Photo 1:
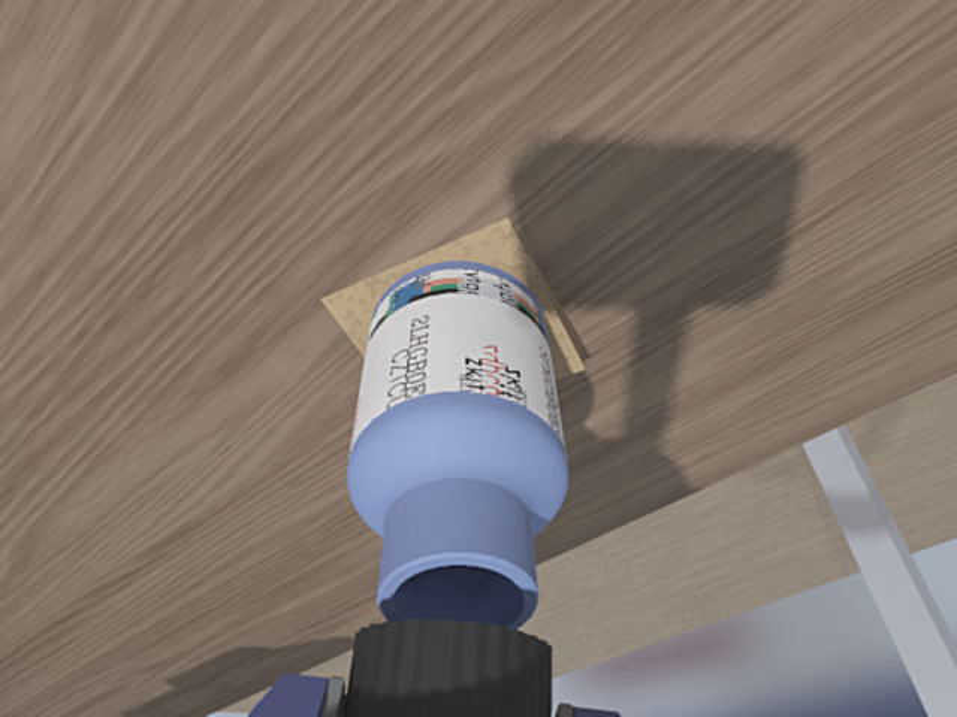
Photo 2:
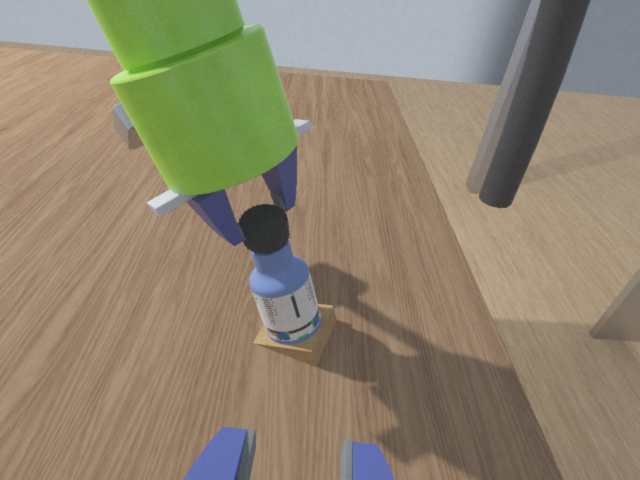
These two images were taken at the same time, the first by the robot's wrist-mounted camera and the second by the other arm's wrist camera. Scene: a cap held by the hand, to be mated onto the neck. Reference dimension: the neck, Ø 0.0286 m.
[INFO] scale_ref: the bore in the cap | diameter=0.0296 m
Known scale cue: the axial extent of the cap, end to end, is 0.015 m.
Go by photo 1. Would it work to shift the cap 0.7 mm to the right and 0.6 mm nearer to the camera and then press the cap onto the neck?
Not yet. Swing the cap's tail end 4° to the right and 18° nearer to the camera, pivoting on its leading end. Then make that move, and push it straight on.
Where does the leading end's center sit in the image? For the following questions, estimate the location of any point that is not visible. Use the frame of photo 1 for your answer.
(453, 644)
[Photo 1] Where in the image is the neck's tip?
(458, 604)
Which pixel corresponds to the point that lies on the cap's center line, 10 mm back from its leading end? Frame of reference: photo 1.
(448, 709)
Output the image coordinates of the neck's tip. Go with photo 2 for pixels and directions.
(269, 243)
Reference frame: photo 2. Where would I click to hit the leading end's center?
(266, 236)
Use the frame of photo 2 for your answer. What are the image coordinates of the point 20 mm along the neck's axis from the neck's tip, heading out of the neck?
(261, 219)
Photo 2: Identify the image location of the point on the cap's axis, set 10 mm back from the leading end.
(264, 226)
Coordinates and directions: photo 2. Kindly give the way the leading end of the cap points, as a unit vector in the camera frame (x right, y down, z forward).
[0.04, 0.66, 0.75]
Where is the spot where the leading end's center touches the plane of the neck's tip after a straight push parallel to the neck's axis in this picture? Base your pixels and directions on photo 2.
(268, 244)
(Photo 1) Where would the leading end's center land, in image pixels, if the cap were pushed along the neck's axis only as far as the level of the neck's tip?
(454, 606)
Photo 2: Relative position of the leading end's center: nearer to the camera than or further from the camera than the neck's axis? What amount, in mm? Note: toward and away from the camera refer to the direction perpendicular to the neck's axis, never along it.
Nearer, 0.8 mm
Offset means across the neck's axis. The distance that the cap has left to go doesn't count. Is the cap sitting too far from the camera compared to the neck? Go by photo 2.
No
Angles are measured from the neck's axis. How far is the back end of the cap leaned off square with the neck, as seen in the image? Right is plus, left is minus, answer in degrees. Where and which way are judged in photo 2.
4°
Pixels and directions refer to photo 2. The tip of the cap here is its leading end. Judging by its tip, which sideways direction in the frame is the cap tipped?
Left
